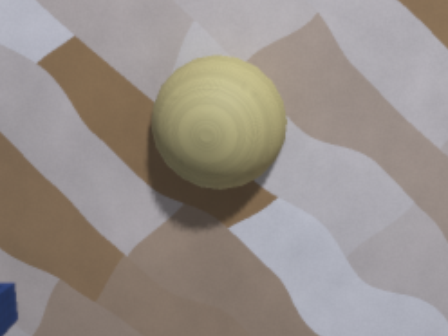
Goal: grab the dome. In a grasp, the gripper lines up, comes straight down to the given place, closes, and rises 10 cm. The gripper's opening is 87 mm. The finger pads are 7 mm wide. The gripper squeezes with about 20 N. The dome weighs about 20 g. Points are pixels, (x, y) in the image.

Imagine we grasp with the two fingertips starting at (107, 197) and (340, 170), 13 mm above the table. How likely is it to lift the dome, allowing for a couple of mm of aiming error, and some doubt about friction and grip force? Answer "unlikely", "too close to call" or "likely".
unlikely
